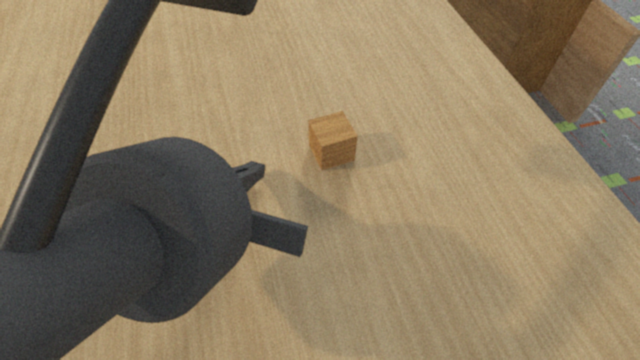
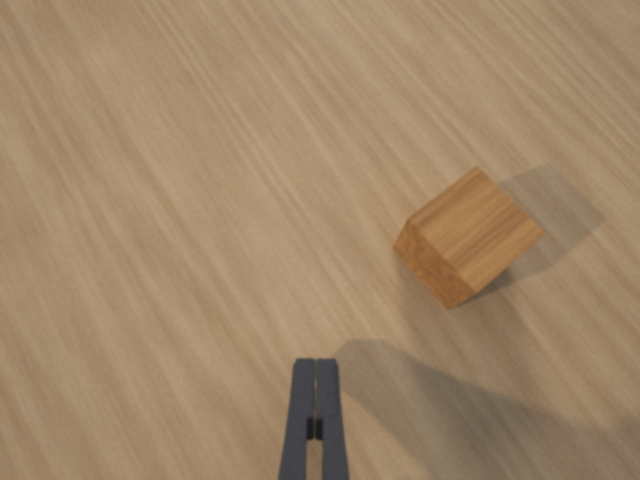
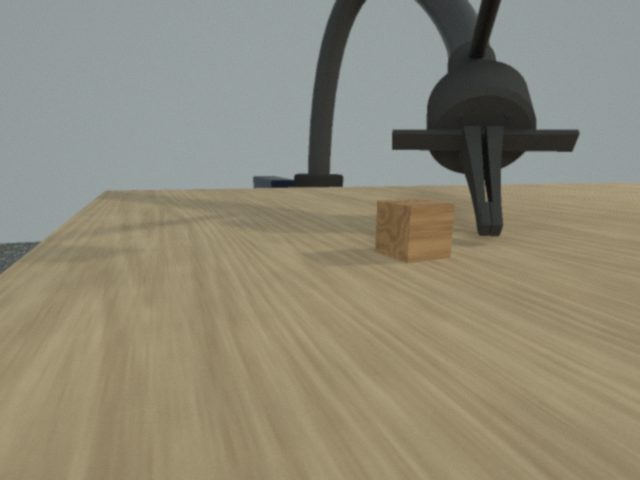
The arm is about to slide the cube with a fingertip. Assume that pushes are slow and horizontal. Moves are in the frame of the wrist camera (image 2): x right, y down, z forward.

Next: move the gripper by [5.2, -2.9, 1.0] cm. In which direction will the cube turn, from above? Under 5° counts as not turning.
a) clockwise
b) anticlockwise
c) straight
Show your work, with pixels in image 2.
The push goes from [315, 369] to [470, 275].
In image 2, it goes mostly right.
The center of mass is at [461, 241]. Projected to the push's height, it's at [456, 246].
The push's line passes below the center of mass.
Pushing right, below the center of mass, turns it counterclockwise.
Answer: b
